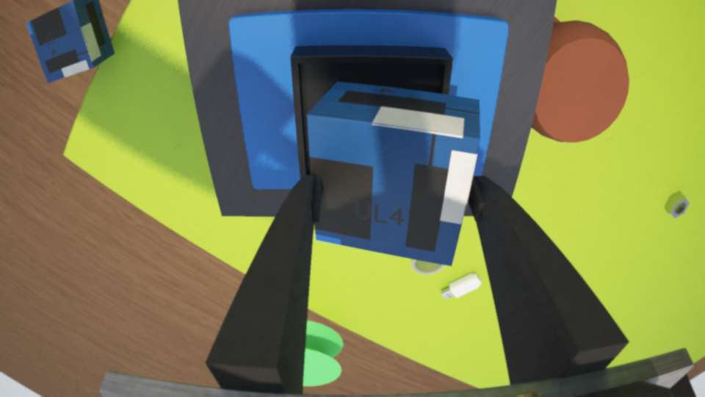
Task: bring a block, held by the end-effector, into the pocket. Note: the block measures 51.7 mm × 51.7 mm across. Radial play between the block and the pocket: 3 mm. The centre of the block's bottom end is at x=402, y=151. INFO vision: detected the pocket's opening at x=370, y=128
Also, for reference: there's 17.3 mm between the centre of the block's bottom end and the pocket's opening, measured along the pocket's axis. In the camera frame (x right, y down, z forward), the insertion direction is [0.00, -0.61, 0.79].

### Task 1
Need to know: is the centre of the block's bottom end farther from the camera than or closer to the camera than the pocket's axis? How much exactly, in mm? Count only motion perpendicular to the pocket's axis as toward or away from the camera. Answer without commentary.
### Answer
Farther, 2.9 mm
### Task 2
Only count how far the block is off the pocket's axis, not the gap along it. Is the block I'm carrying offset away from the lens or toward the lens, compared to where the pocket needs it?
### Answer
It's offset away from the lens.
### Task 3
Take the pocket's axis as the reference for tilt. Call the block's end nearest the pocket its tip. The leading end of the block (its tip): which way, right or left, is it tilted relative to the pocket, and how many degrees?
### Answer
Right, 16°
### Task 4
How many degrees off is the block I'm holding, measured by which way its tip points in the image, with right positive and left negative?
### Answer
16°
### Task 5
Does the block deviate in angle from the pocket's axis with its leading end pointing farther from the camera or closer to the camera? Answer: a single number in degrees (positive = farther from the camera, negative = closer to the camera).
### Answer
3
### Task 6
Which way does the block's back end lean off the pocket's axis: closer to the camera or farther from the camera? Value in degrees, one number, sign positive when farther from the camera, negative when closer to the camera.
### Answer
-3
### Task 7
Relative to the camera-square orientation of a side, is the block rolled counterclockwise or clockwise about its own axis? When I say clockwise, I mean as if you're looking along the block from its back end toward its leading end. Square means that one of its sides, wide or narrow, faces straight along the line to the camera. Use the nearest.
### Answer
Counterclockwise
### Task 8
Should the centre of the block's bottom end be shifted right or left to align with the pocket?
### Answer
Left
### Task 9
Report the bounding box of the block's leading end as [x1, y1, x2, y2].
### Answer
[337, 81, 479, 214]
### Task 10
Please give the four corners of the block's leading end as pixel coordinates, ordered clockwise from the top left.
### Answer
x=337, y=81, x=479, y=99, x=457, y=214, x=339, y=193
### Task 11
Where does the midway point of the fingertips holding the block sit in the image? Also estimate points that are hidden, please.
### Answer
x=395, y=184
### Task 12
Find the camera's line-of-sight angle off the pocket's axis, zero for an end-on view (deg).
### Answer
28°
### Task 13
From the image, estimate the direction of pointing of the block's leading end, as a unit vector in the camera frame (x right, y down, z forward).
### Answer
[0.27, -0.58, 0.77]
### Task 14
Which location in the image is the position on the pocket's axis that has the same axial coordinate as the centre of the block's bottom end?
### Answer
x=372, y=149
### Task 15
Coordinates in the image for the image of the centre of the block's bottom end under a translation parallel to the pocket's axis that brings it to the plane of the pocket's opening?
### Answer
x=398, y=130
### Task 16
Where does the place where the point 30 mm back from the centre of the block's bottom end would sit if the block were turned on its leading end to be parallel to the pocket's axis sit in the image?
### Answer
x=411, y=199
